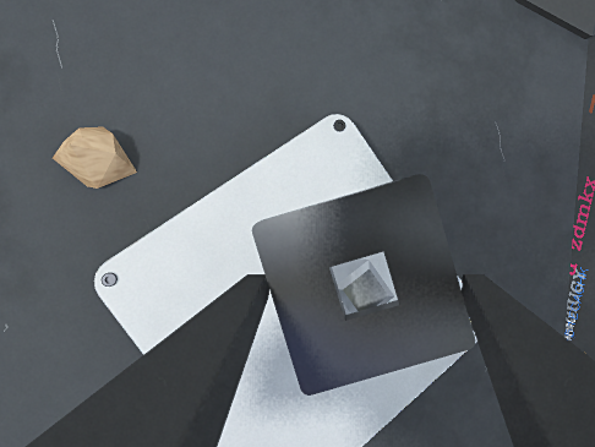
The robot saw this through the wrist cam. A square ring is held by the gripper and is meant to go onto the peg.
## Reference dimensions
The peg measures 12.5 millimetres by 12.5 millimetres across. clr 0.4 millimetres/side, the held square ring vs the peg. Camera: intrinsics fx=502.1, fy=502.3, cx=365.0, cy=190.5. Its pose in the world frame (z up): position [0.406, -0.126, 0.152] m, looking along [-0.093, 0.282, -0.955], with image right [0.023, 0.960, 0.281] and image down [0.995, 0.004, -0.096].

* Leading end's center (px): (364, 281)
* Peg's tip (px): (365, 292)
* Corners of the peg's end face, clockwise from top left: (342, 289), (369, 268), (388, 295), (362, 317)
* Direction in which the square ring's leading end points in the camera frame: [0.00, -0.06, 1.00]
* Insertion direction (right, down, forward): [-0.28, 0.10, 0.96]
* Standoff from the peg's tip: 10.4 mm
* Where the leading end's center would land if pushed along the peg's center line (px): (353, 278)

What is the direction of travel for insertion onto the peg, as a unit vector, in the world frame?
[0.00, 0.00, -1.00]

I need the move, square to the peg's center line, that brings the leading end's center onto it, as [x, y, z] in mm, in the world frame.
[3.9, 3.3, 0.0]

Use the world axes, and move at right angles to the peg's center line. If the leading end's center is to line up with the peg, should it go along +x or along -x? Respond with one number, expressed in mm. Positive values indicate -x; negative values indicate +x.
-3.9

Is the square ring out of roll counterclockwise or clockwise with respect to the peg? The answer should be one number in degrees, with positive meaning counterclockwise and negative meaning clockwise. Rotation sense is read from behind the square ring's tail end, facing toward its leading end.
-18

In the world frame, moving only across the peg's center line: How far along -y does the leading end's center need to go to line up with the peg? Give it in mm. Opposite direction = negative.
-3.3

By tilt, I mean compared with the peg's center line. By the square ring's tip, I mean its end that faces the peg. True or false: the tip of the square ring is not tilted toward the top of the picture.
False

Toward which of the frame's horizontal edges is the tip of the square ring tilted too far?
Toward the top edge

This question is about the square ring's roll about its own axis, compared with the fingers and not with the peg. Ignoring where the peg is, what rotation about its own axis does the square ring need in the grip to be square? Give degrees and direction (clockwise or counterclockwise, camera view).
16° clockwise

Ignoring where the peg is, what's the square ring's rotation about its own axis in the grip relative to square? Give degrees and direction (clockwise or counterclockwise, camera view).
16° counterclockwise

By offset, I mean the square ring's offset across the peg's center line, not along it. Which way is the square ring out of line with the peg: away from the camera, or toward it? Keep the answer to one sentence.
It is out of line toward the camera.

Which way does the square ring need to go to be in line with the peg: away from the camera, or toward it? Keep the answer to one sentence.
It needs to go away from the camera.

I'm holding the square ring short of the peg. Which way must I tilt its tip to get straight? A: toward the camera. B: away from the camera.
A

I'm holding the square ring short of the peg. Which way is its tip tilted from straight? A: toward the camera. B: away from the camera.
B
